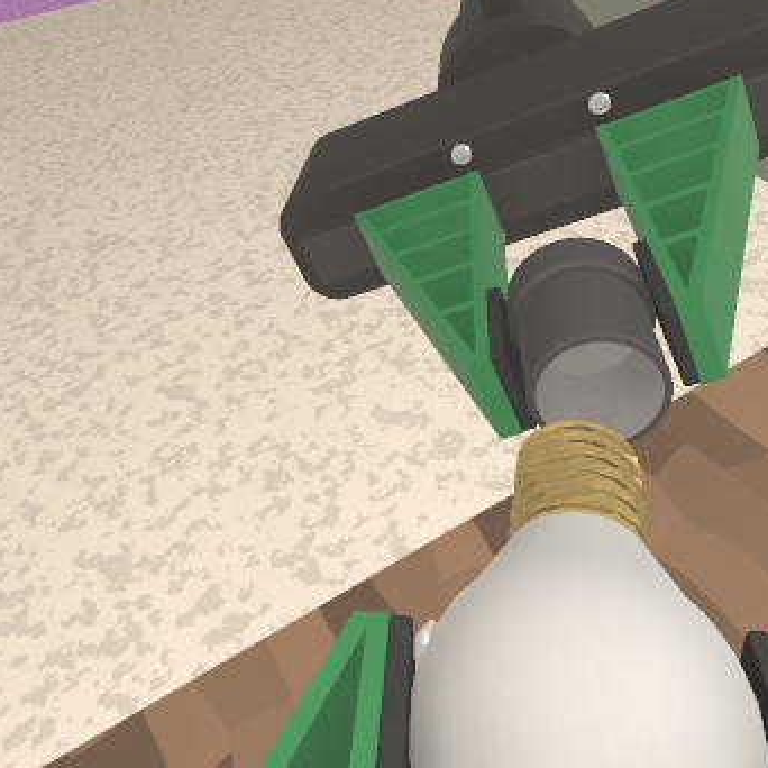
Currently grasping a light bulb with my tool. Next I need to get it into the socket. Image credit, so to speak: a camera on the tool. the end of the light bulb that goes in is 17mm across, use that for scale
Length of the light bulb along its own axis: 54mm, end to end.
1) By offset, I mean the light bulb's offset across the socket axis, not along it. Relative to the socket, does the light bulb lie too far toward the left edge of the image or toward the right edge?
It lies too far toward the left edge.
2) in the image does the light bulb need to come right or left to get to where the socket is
right
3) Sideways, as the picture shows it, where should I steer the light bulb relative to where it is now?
Further right
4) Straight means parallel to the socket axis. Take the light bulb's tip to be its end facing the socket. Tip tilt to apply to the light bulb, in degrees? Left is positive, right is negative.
+6.6°
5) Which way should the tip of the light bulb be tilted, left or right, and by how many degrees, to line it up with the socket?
Left, 6.6 degrees
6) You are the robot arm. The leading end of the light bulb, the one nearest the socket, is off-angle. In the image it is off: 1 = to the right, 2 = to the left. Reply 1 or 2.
1
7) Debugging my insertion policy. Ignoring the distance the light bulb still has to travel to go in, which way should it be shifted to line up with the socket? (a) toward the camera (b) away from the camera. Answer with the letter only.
a
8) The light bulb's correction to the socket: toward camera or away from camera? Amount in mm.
Toward camera, 5.3 mm.
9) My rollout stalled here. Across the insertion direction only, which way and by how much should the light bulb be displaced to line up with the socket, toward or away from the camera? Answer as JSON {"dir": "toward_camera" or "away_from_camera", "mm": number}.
{"dir": "toward_camera", "mm": 5.3}
